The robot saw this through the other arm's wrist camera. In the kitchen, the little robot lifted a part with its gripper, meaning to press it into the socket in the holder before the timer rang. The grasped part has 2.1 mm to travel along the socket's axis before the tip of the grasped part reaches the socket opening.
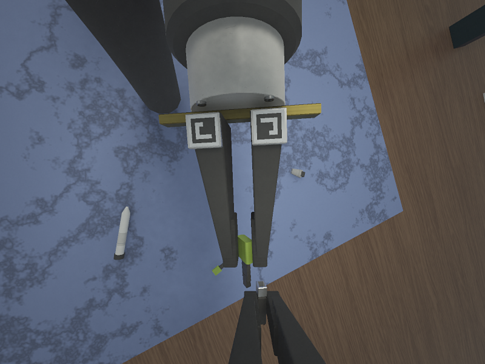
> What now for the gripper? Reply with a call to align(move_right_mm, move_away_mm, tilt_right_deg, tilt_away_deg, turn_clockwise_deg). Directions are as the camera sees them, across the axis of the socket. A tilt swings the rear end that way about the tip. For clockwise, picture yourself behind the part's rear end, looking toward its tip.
align(10.0, 5.3, 4, 1, 21)

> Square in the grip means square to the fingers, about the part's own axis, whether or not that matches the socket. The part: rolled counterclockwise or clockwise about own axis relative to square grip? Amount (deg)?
Can't tell exactly from this view: probably between 22 degrees counterclockwise and 72 degrees counterclockwise. I'd look again from closer, or from another side.

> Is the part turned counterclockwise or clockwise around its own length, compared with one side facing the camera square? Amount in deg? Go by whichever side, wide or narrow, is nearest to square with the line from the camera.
Can't tell exactly from this view: somewhere between 1 degree counterclockwise and 51 degrees counterclockwise. A closer look or another angle would help.
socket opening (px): (261, 283)
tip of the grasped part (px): (247, 285)
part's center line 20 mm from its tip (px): (245, 258)
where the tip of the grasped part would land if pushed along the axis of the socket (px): (246, 288)
